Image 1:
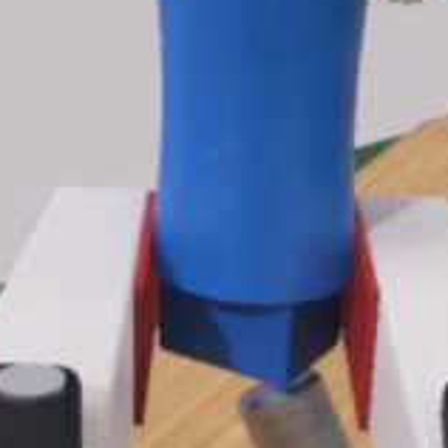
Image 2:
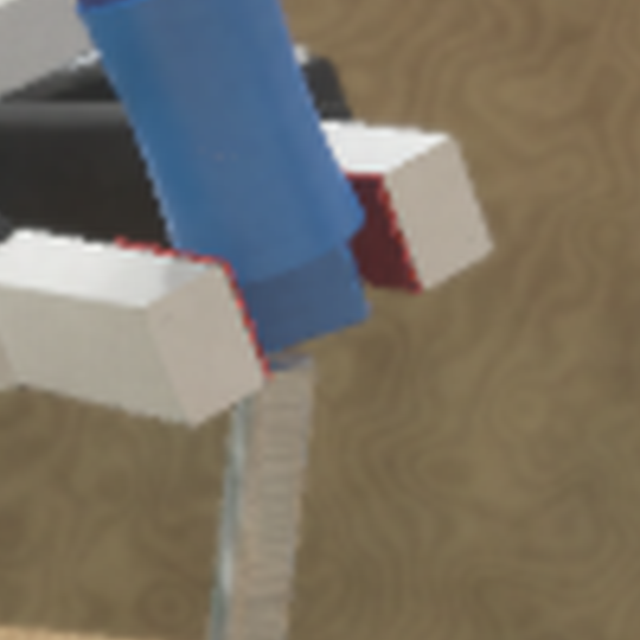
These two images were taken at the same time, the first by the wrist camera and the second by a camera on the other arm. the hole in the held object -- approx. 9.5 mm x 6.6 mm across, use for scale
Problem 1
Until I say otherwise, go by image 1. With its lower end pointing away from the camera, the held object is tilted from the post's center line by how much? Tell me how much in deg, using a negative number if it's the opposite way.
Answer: 13
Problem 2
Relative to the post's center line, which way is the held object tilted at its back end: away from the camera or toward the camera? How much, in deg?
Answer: Toward, 13°
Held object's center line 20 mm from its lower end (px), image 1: x=256, y=148
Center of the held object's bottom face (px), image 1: x=249, y=347
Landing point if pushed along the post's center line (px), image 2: x=297, y=359
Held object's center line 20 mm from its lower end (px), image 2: x=234, y=148
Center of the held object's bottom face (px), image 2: x=301, y=324
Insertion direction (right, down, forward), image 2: [-0.09, 0.96, 0.25]
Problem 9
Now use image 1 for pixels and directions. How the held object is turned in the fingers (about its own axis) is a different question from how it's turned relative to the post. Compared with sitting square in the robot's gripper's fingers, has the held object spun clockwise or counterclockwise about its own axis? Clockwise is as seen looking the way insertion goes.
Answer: Clockwise
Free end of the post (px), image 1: x=275, y=384
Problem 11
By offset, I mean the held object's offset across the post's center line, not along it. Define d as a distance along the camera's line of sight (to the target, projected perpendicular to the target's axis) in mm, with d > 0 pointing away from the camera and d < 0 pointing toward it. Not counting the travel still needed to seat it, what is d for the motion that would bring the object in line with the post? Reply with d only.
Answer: -2
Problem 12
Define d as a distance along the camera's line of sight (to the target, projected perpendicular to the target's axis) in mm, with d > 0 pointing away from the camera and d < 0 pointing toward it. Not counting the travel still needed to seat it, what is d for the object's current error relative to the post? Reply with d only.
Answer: 2
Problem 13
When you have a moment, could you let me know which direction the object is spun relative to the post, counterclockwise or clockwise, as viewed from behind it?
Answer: Clockwise
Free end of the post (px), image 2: x=278, y=354
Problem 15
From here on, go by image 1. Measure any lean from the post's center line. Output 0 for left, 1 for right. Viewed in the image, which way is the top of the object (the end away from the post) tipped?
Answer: 1
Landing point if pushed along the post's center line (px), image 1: x=264, y=381
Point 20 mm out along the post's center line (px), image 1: x=191, y=193
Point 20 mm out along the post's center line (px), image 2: x=299, y=165
